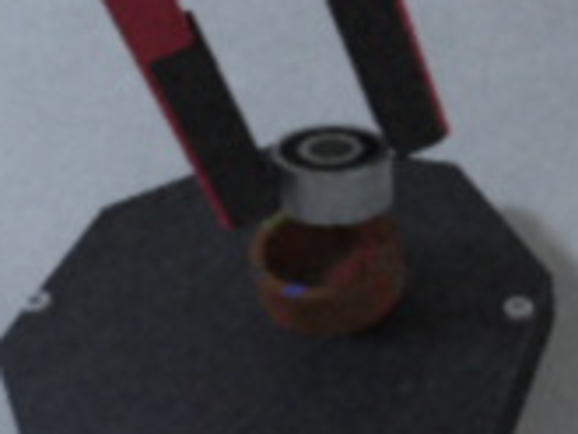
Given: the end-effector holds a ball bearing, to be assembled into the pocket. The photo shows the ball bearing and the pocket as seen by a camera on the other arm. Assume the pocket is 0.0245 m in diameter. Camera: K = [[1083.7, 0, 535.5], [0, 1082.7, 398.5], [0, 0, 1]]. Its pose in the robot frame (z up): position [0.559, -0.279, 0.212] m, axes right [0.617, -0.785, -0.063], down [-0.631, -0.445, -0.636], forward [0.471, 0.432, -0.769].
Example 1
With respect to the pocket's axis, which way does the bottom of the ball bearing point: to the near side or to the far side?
Near side
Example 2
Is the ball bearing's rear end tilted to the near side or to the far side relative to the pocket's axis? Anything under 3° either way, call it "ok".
Far side
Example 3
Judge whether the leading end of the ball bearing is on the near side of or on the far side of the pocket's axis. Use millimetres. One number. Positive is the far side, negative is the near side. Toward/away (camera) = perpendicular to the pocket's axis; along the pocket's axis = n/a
1.4
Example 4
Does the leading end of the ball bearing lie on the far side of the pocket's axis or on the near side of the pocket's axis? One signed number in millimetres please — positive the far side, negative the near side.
1.4
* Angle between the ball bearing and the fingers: 17.5°
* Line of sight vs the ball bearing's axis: 61.8°
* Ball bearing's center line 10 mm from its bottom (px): (330, 150)
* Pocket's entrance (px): (322, 244)
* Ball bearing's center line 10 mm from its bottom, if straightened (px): (324, 156)
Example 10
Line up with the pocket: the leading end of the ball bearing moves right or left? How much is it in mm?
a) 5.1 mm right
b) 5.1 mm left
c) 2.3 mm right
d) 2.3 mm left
b
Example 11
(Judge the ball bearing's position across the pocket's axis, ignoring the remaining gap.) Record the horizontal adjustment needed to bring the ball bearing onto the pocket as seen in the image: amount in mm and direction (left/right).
5.1 mm left
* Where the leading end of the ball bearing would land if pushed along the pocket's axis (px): (344, 234)
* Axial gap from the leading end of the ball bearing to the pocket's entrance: 10.4 mm
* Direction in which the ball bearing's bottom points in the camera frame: [-0.04, 0.78, 0.63]
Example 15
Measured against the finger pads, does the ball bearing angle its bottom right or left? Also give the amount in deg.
17.0° left
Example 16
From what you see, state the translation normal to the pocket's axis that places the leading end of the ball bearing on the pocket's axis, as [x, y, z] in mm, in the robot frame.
[-5.0, 1.7, 0.0]
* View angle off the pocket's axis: 49.7°
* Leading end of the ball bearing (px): (334, 195)
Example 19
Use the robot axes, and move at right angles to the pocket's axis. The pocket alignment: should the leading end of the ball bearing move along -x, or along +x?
-x
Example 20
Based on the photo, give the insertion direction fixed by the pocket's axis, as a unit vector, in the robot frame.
[0.00, 0.00, -1.00]
